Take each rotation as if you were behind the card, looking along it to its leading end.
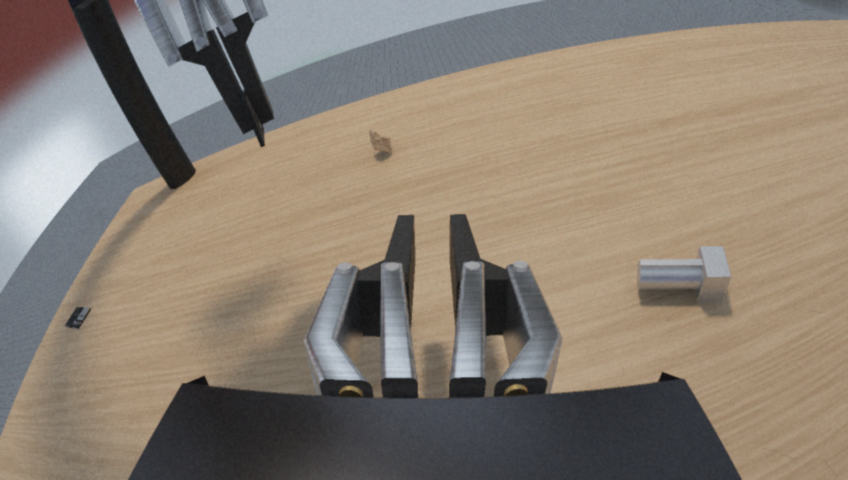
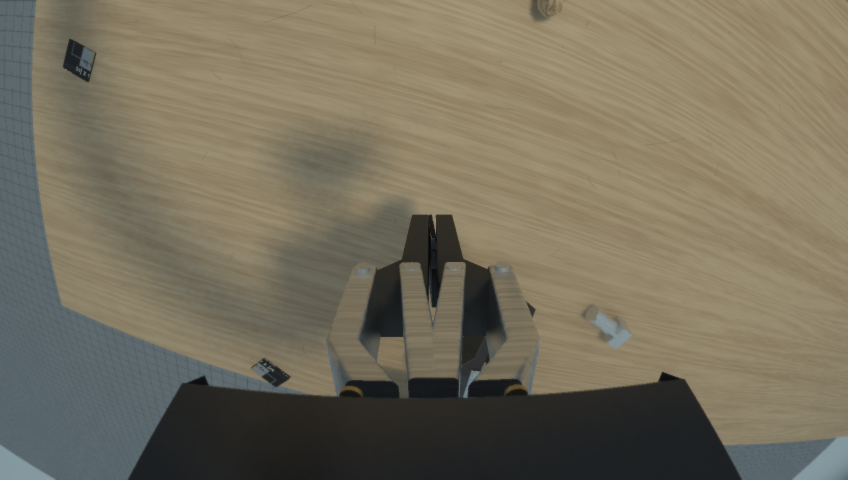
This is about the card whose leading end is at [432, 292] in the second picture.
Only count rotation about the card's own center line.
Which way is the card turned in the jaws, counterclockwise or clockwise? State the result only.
Counterclockwise
